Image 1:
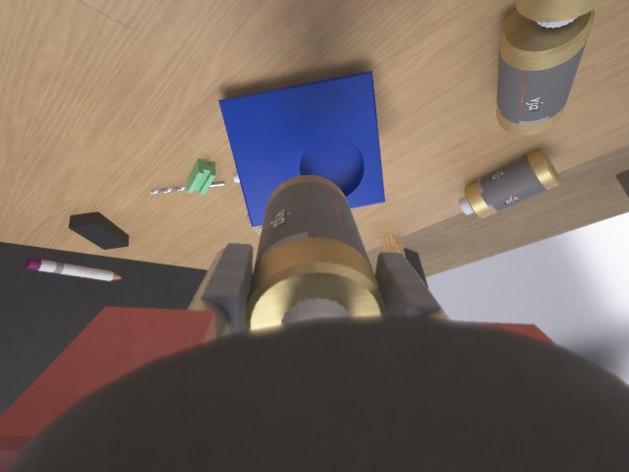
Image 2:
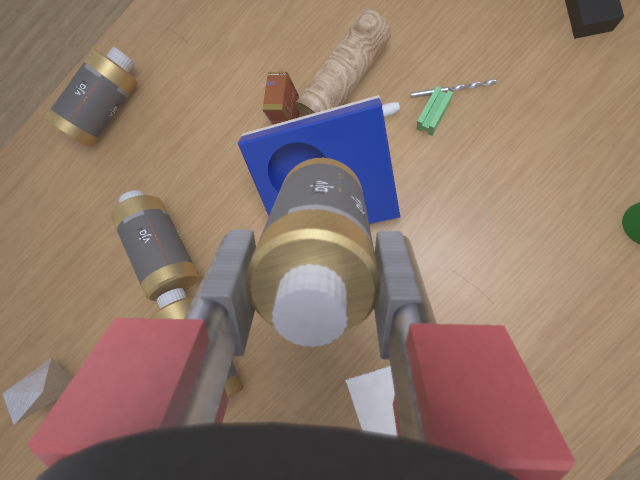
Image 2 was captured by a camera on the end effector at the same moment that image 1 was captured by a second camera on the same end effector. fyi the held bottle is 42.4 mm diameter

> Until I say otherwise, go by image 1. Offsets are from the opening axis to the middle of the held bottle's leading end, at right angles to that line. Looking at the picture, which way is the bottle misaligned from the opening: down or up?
Down
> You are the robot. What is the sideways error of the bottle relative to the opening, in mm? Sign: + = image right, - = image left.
-18.8 mm
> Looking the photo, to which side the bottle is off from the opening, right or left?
Left
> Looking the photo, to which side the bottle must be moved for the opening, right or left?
Right
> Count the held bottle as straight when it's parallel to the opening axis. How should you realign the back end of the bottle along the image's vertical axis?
Tilt it up
